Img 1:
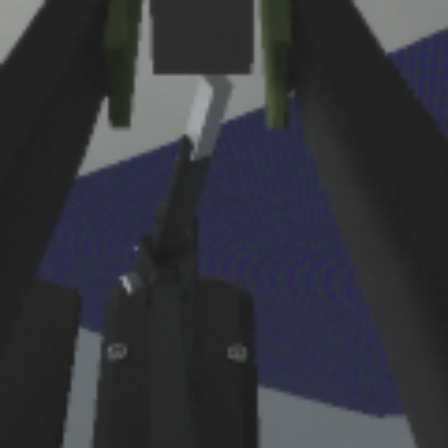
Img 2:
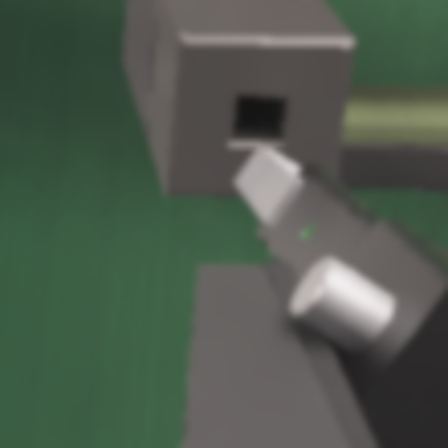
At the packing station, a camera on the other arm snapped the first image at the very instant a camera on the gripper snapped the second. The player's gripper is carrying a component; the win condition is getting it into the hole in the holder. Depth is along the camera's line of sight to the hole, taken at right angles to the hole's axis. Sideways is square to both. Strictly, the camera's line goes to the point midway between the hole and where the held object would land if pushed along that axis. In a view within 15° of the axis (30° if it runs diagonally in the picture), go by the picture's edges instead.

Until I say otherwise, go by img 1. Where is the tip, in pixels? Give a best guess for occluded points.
(217, 79)
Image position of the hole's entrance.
(203, 46)
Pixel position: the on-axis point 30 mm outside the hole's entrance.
(204, 188)
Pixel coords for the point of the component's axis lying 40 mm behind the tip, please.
(170, 239)
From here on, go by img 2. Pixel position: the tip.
(267, 175)
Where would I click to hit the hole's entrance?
(259, 120)
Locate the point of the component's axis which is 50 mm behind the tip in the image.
(431, 362)
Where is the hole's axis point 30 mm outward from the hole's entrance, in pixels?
(343, 281)
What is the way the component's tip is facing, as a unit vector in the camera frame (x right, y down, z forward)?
[0.11, -0.16, 0.98]
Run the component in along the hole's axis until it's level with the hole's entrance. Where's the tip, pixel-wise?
(252, 144)
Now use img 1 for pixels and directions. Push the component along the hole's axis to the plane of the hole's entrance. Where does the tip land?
(217, 44)
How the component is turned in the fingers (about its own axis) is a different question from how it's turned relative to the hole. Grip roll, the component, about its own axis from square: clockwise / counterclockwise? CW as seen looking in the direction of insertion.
clockwise
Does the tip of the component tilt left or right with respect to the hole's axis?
right
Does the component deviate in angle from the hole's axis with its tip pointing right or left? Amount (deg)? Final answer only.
right, 11.6°
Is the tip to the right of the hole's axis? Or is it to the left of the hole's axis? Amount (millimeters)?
right, 2.1 mm
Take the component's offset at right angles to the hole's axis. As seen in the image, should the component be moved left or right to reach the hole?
Left
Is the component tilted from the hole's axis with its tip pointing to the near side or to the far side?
near side
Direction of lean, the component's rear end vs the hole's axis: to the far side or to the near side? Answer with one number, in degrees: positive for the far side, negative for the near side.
2.7
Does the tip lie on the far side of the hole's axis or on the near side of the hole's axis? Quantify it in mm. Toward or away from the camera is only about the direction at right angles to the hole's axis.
far side, 0.3 mm
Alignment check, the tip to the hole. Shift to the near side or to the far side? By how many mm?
near side, 0.3 mm
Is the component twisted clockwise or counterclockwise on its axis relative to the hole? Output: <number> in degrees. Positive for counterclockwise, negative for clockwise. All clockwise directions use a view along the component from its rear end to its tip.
-31.0
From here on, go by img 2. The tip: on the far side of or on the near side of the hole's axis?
far side
